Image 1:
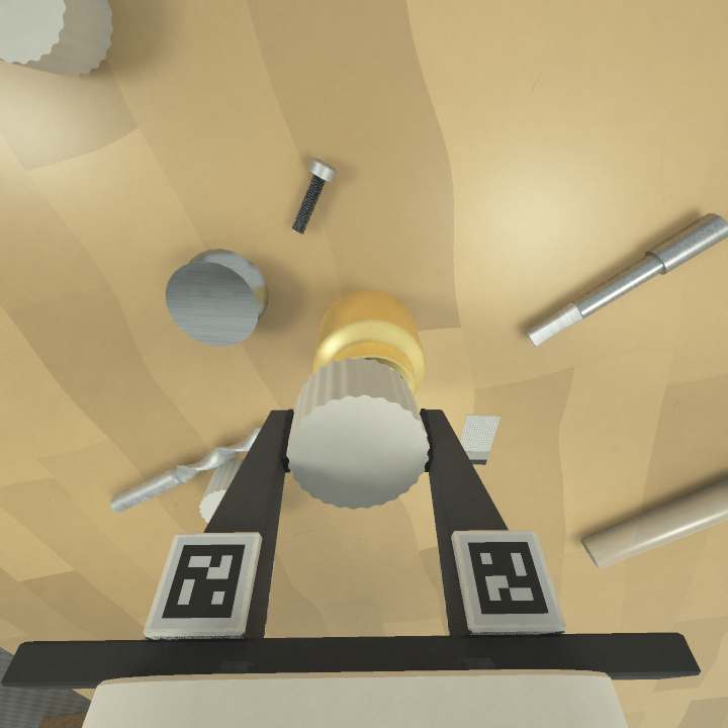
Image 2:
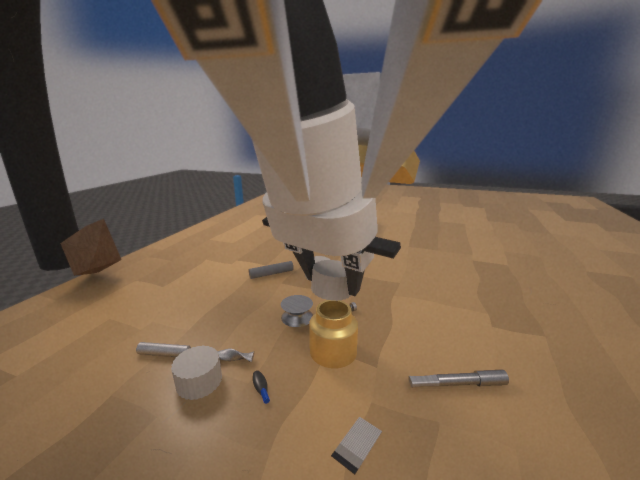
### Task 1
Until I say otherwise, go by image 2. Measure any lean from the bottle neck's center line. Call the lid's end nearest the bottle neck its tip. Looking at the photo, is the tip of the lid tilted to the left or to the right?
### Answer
To the left.
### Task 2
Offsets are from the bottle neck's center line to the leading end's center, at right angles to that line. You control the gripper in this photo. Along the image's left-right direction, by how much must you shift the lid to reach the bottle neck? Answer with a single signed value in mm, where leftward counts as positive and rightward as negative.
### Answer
-2.0 mm
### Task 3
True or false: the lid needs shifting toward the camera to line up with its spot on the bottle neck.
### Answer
True
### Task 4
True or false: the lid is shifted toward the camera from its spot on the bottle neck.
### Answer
False
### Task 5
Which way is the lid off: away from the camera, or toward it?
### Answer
away
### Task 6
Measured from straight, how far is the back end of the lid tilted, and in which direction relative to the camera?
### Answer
3°, away from the camera
